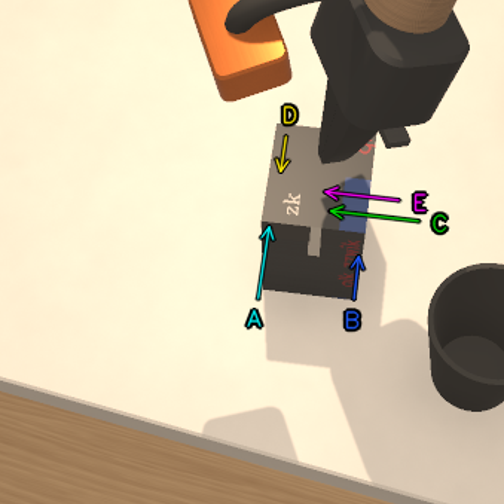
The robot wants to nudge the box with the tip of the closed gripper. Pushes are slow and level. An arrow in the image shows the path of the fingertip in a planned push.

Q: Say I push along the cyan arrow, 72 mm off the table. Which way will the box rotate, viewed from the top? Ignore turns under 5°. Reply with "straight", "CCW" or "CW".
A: CW
